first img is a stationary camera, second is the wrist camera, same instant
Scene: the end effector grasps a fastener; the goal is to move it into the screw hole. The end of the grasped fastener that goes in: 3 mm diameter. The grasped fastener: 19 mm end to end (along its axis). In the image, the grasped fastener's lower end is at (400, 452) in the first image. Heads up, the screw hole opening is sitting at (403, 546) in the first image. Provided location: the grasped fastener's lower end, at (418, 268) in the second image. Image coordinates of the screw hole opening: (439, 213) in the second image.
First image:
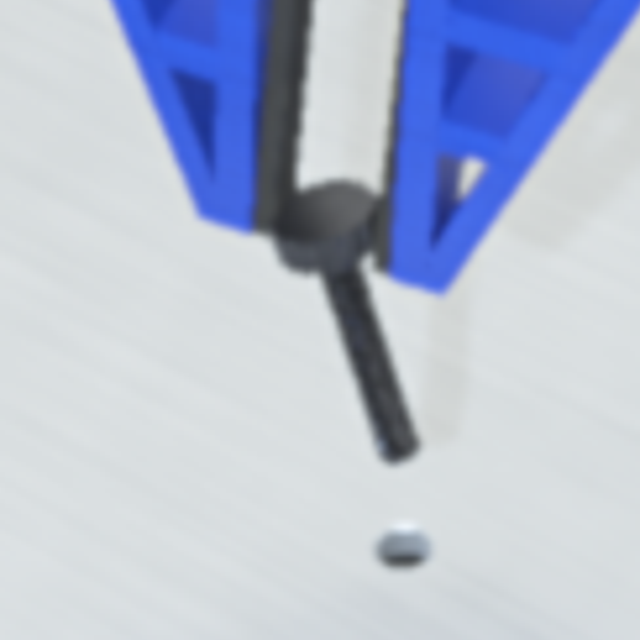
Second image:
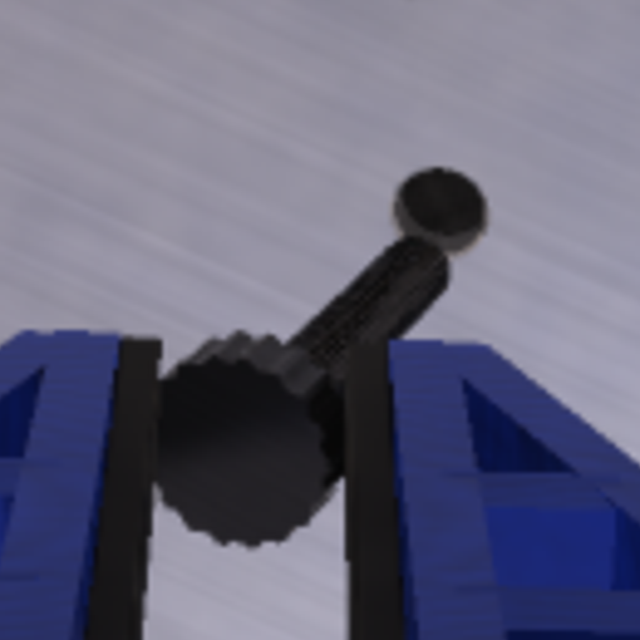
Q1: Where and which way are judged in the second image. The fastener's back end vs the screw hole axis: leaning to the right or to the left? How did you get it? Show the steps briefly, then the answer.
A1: Leading end at (418, 268)
10 mm back along its center line: (328, 356)
If it were straight, that would be at (382, 369)
The difference has a component of 55.0 px to the left
At about 26.75 px/mm, that's 55.0 / 26.75 = 2.1 mm
Its back end leans asin(2.1 / 10) = 12° that way, so its leading end points to the right
So: left
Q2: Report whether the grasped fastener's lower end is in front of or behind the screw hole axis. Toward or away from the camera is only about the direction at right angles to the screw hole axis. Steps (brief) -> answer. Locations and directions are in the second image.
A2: The second image: leading end at (418, 268), screw hole at (439, 213)
The first image: leading end at (400, 452), screw hole at (403, 546)
Let g be the gap along the axis, d the offset away from the second image's camera, and s the offset to the right in the second image
s ≈ -0.1 mm
In the second image it looks 2.4 mm out along the axis: 0.38 g + 0.92 d = 2.4
In the first image it looks 6.0 mm out along the axis: 0.73 g - 0.53 d - 0.43 s = 6.0
Solving: g = 7.7 mm, d = -0.6 mm
So: in front
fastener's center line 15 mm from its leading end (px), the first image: (339, 267)
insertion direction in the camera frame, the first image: [0.06, 0.79, 0.61]
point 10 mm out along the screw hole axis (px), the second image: (407, 303)
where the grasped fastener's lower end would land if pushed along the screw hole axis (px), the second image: (442, 199)
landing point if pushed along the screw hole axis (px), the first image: (408, 540)
